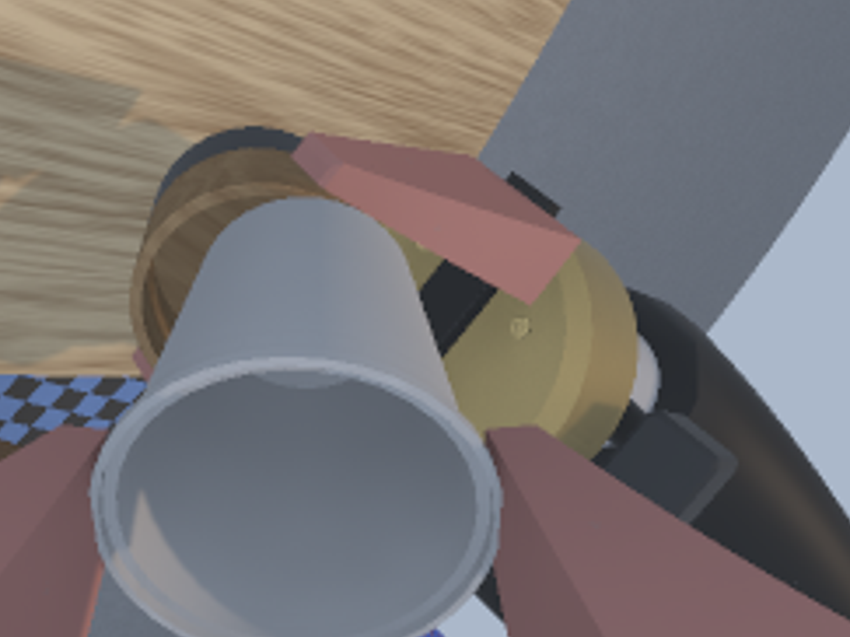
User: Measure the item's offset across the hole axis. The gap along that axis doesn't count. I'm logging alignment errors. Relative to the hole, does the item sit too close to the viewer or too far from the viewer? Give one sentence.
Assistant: It sits too close to the viewer.
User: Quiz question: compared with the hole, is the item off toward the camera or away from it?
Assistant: Toward it
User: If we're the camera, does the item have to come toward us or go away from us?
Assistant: away from us
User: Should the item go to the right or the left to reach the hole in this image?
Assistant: The left
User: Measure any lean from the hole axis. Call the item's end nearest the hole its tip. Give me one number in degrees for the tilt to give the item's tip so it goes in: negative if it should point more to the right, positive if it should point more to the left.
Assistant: +6°
